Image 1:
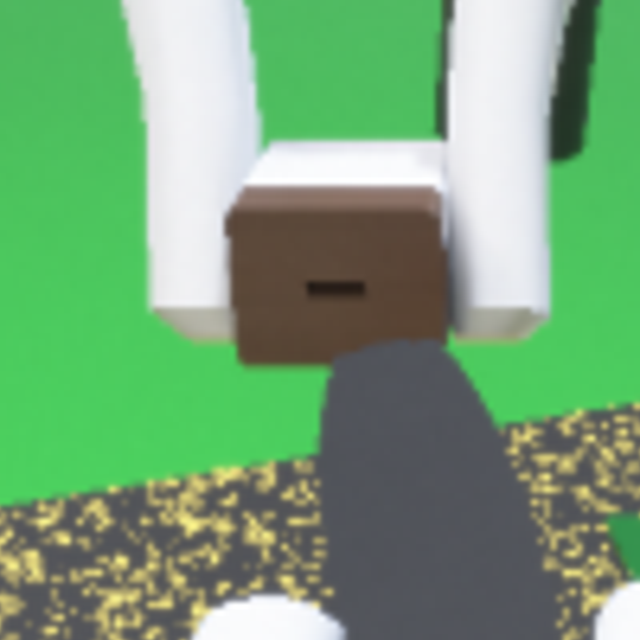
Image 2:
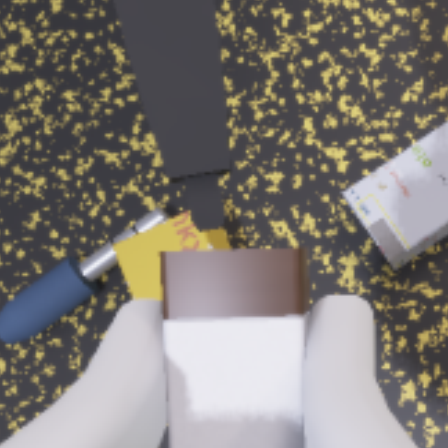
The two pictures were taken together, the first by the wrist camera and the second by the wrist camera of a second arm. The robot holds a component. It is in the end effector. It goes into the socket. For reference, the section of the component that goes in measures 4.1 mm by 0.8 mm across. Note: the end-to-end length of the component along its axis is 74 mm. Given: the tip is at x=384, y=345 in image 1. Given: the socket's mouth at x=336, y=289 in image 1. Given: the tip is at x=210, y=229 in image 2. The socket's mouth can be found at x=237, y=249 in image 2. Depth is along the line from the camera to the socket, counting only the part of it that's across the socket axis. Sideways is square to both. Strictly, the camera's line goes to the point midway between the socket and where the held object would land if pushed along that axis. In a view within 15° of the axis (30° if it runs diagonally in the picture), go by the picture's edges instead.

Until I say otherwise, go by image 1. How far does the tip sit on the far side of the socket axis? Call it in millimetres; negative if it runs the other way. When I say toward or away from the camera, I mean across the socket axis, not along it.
2.1
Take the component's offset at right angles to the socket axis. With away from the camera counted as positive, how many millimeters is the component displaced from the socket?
2.1 mm
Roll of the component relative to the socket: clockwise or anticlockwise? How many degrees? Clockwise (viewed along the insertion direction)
Unclear from this view: somewhere between 6.0° clockwise and 23.0° anticlockwise. I'd look again from closer, or from another side.
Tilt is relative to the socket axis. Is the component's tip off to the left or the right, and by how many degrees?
The left, 9.0°
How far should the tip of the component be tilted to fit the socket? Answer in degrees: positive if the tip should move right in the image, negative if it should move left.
+9.0°
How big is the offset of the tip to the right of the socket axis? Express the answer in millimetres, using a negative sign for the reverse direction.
4.7
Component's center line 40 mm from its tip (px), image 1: x=434, y=564
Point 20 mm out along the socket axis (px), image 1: x=303, y=371
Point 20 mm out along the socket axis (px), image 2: x=230, y=75
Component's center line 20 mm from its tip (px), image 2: x=178, y=64
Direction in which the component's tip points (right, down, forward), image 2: [0.18, 0.98, 0.06]
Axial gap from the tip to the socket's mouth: 2.4 mm
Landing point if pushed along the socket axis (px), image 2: x=211, y=250
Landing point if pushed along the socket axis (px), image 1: x=387, y=336
